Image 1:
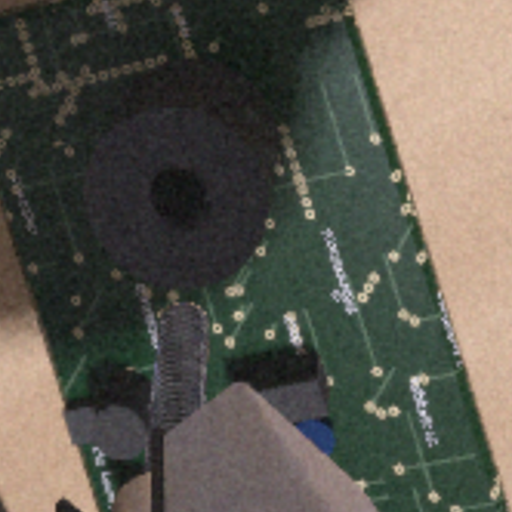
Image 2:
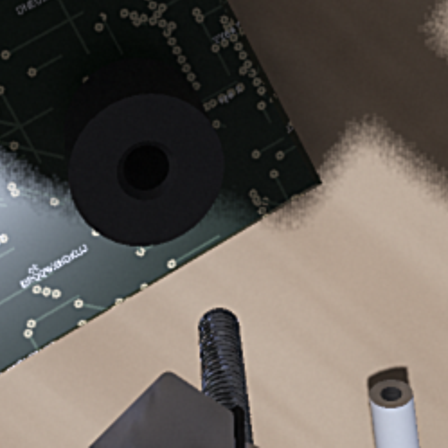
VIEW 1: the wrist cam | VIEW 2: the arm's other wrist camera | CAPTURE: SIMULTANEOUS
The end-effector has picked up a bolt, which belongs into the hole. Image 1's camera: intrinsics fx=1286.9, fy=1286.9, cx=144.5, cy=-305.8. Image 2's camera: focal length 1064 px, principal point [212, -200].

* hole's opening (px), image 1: [175, 198]
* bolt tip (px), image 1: [184, 322]
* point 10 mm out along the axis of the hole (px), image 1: [159, 248]
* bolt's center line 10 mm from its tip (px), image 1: [176, 420]
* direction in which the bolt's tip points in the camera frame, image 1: [0.08, -0.21, 0.97]
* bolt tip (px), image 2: [218, 325]
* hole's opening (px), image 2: [147, 170]
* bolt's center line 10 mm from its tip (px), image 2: [225, 403]
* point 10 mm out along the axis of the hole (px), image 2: [157, 208]
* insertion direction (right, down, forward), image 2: [-0.17, -0.07, 0.98]
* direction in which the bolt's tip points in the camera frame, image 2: [-0.05, -0.18, 0.98]
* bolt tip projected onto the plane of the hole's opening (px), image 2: [178, 202]
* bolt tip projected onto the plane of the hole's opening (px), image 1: [222, 172]
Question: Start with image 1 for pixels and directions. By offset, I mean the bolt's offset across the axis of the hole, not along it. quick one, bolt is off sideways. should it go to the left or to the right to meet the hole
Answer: to the left
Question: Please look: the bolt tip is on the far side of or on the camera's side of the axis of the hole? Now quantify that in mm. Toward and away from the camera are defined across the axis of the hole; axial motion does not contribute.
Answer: camera's side, 4 mm
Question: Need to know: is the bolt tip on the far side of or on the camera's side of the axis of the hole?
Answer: camera's side
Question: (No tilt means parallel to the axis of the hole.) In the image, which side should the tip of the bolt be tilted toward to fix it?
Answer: Right
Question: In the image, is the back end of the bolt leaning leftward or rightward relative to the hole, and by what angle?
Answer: Rightward, 7°
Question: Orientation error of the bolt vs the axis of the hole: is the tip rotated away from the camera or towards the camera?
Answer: towards
